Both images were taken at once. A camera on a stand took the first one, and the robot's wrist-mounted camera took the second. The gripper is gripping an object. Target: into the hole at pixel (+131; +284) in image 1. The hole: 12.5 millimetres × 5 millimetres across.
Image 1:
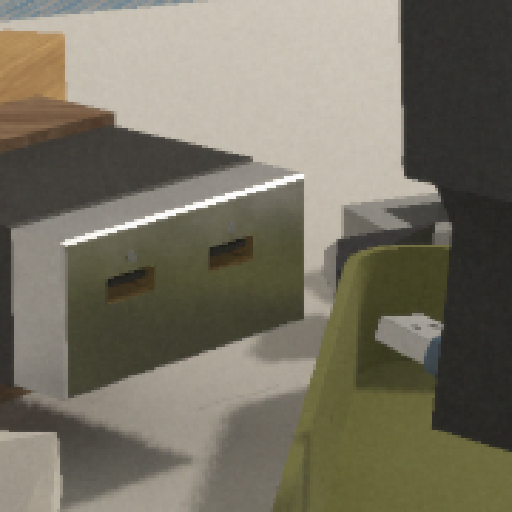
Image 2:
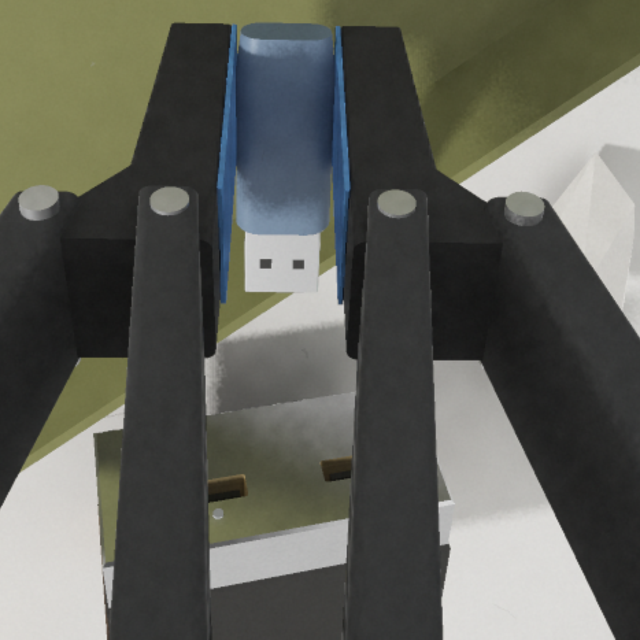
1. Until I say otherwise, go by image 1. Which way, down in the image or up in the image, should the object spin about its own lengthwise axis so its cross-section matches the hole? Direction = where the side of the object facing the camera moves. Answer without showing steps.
Down

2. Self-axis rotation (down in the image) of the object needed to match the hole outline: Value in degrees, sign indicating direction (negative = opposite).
12

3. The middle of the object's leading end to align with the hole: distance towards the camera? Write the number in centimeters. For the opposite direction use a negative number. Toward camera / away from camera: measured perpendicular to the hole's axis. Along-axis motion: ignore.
1.38

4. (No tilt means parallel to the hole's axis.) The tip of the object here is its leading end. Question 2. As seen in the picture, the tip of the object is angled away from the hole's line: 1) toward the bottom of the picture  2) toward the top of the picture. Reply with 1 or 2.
2

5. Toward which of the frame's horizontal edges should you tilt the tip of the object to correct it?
Toward the bottom edge
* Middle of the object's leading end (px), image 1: [398, 326]
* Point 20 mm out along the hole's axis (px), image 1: [209, 306]
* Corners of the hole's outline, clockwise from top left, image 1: [106, 278], [154, 264], [154, 290], [107, 305]
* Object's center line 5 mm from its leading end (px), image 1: [419, 337]
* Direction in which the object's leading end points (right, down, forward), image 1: [-0.68, -0.29, 0.68]
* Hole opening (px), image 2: [353, 466]
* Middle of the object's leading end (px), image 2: [281, 285]
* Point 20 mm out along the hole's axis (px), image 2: [358, 399]
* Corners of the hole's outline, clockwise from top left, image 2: [319, 461], [381, 450], [387, 471], [325, 482]
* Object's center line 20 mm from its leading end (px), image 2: [283, 180]
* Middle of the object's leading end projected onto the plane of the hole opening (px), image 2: [278, 478]
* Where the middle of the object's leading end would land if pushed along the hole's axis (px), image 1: [186, 268]
